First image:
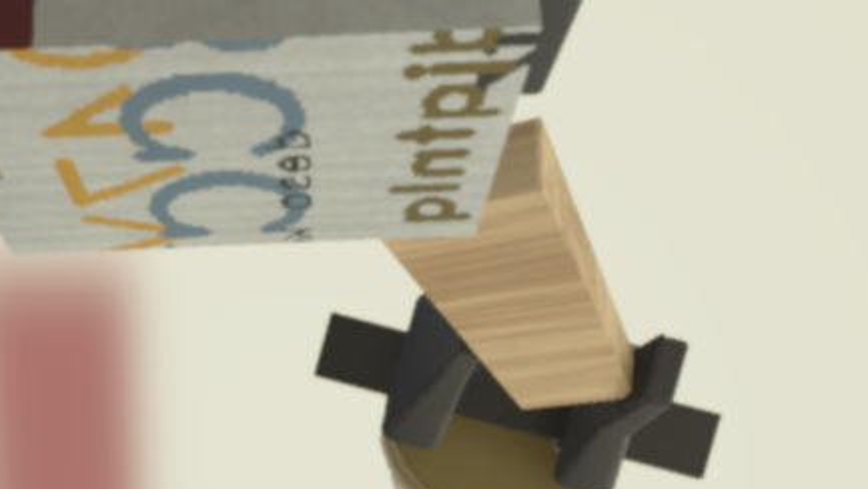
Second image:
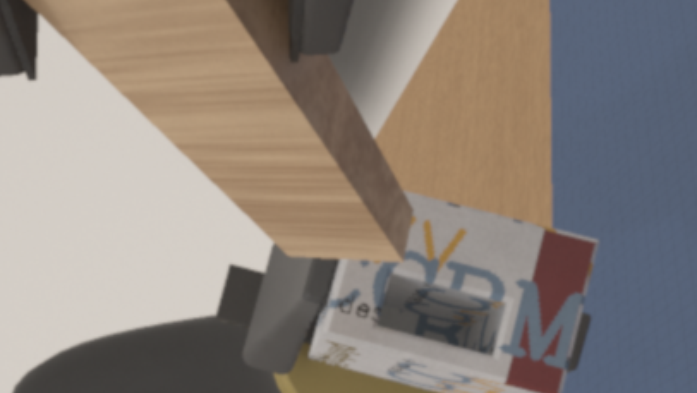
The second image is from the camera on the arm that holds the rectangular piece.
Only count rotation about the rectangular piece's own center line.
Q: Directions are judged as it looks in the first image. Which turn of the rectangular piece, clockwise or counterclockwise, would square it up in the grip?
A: clockwise
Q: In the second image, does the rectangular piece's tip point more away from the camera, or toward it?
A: away
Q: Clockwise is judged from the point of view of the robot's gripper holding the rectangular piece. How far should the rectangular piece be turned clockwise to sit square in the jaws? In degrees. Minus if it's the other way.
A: -16
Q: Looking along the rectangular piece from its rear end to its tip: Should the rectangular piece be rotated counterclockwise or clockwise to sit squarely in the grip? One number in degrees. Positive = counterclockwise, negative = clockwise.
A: +16
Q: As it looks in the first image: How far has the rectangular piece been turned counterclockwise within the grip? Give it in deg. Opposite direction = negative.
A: +16
